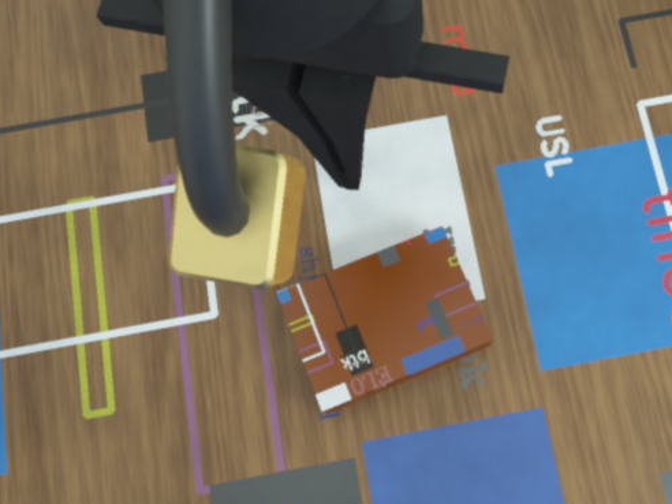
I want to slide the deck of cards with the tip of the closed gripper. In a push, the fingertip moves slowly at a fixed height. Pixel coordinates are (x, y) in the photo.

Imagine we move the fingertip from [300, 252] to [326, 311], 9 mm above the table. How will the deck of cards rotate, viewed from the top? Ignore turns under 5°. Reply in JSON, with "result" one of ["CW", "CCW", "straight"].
{"result": "CCW"}
